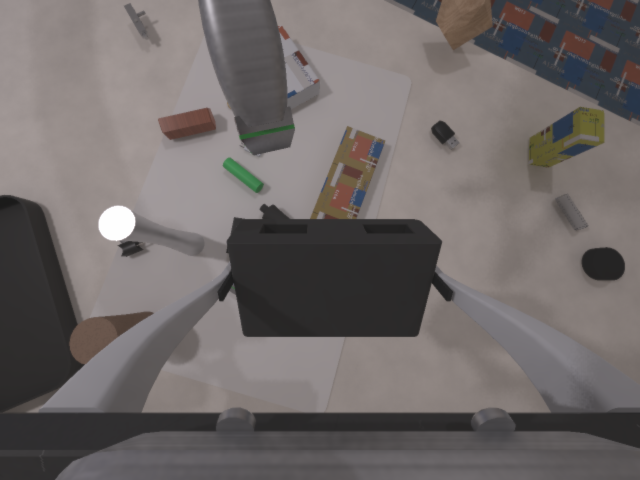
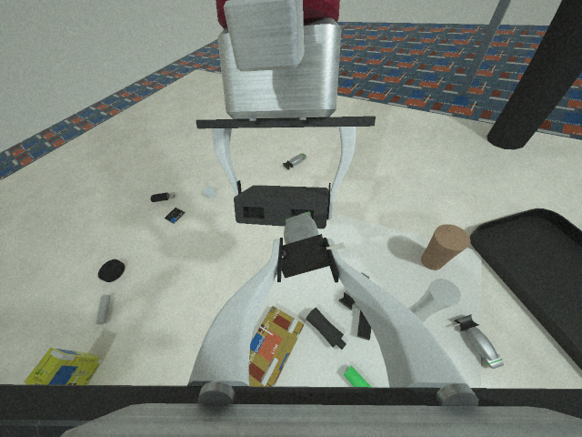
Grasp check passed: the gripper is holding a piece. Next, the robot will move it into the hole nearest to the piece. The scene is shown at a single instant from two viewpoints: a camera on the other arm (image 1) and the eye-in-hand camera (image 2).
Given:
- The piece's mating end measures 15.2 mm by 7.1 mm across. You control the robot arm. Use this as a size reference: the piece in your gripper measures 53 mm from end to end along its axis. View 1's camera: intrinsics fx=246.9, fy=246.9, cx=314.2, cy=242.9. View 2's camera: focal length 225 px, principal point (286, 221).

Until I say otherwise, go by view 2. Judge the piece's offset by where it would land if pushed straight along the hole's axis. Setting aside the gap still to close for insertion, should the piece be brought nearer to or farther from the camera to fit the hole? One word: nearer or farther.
farther
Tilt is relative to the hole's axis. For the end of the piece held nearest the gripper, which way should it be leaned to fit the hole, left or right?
left
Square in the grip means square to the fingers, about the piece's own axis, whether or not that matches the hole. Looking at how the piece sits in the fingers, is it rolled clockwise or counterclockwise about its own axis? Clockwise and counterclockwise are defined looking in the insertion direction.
Counterclockwise
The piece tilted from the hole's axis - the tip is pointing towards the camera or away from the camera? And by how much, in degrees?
3° away
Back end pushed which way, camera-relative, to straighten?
Away from the camera.
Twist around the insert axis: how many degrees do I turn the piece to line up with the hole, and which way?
18°, clockwise
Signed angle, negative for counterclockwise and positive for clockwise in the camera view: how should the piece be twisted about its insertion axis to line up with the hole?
18°
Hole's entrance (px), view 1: (284, 228)
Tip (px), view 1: (270, 150)
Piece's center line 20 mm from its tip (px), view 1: (251, 70)
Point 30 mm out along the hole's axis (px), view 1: (279, 142)
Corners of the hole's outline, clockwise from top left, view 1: (264, 223), (307, 223), (306, 233), (259, 233)
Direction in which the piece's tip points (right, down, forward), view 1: [0.18, 0.88, 0.44]
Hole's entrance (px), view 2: (302, 215)
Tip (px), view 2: (299, 218)
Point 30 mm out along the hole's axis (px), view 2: (296, 230)
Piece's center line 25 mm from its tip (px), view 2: (301, 234)
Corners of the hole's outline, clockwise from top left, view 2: (291, 209), (313, 210), (313, 221), (291, 220)
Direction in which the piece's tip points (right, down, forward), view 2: [0.01, -0.36, 0.93]
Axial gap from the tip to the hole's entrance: 28.1 mm
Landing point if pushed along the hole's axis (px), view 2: (304, 205)
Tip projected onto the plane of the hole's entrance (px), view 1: (277, 237)
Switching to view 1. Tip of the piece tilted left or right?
Right
